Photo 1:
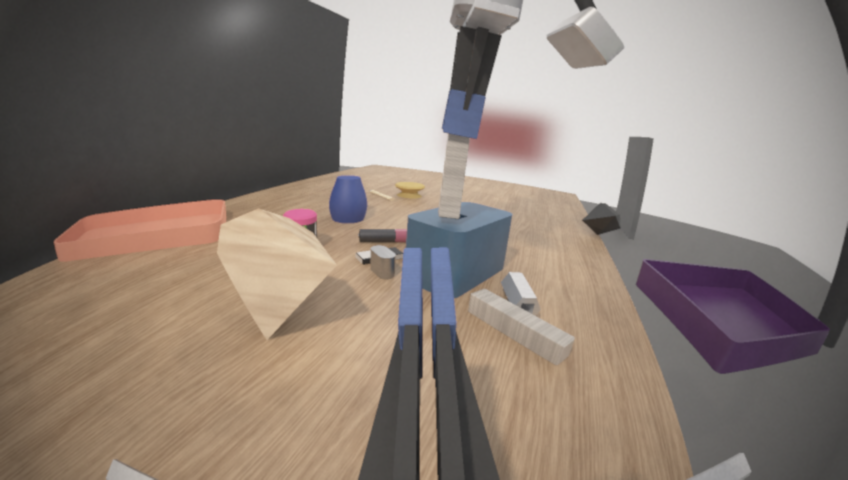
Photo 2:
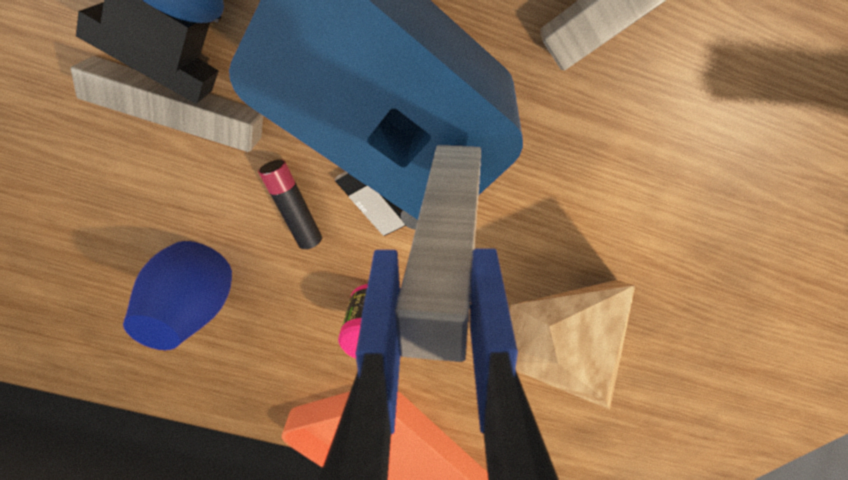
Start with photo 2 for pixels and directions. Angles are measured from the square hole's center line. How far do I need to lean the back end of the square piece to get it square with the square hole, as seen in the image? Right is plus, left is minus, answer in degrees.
3°
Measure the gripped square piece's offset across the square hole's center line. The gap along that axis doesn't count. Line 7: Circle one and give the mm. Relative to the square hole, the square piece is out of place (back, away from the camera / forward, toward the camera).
Back, away from the camera, 2.9 mm
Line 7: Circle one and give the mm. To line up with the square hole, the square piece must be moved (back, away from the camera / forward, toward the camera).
Forward, toward the camera, 2.9 mm
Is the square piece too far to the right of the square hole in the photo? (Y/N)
Y
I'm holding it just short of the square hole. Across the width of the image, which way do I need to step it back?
To the left.
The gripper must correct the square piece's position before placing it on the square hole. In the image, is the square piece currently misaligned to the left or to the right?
To the right
